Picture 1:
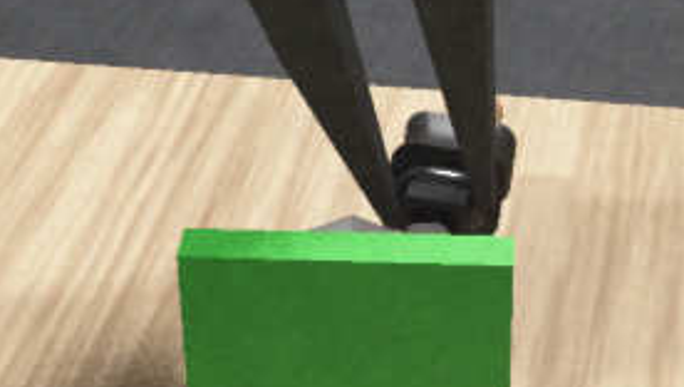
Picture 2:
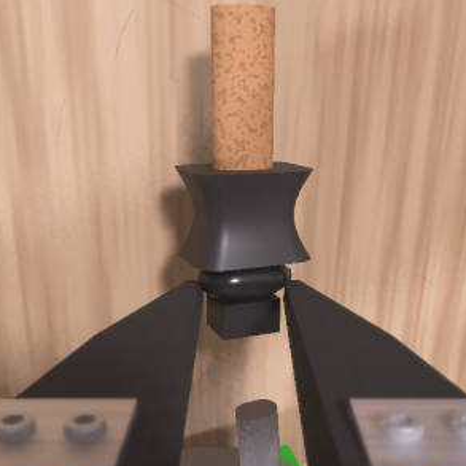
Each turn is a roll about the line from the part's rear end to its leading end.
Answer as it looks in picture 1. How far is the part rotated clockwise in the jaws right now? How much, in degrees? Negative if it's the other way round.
22
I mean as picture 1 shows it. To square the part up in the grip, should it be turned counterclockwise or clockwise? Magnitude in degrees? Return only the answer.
22 degrees counterclockwise
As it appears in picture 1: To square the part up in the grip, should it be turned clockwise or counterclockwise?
counterclockwise
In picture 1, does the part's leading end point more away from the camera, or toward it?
toward
